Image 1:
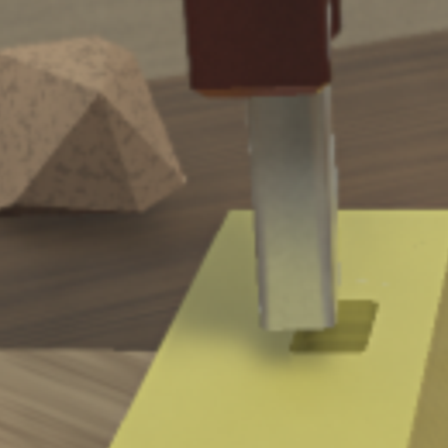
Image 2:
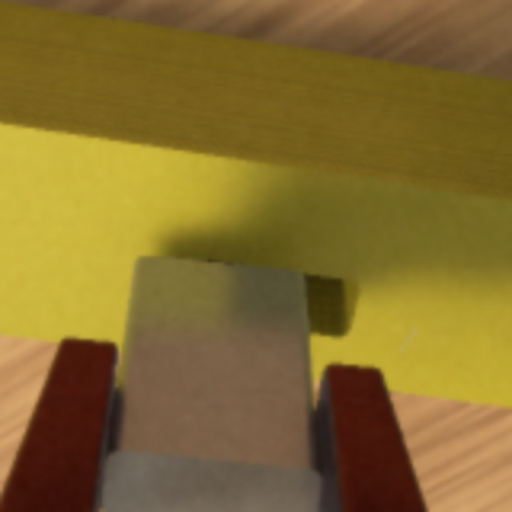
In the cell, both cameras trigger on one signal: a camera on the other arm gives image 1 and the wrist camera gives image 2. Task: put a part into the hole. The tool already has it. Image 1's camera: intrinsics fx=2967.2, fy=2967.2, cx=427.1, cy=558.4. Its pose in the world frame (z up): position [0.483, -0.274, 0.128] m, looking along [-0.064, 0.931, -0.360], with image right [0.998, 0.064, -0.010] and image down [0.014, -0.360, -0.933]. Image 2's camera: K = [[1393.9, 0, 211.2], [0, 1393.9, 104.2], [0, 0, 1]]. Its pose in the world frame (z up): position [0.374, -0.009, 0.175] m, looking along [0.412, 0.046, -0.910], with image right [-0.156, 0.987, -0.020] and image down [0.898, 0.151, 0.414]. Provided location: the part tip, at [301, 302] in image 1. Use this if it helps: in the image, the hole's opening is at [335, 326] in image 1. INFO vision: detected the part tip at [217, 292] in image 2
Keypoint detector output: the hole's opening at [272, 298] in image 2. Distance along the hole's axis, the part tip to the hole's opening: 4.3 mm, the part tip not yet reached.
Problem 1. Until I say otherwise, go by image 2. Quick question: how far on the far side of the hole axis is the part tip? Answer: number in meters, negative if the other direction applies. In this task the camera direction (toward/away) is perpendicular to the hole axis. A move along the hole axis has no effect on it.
-0.0036

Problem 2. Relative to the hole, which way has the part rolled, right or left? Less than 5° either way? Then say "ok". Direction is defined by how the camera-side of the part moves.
ok

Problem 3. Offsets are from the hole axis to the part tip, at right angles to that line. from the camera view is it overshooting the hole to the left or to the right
to the left

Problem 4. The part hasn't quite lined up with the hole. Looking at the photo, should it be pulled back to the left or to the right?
It should be pulled back to the right.

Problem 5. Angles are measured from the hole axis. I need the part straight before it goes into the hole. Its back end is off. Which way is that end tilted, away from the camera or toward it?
Toward the camera.

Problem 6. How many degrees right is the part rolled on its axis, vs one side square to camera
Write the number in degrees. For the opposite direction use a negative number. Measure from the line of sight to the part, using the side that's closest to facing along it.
4.5
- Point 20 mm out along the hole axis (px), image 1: [330, 127]
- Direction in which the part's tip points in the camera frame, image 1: [0.04, 0.93, 0.36]
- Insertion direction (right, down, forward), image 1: [0.01, 0.93, 0.36]
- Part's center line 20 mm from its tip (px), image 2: [213, 401]
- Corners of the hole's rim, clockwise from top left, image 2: [193, 257], [362, 282], [348, 339], [183, 315]
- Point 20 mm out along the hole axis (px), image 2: [276, 410]
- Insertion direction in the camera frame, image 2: [0.02, -0.41, 0.91]
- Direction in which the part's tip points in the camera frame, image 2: [0.02, -0.38, 0.92]
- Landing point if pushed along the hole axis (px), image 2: [217, 270]
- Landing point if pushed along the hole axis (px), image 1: [302, 344]
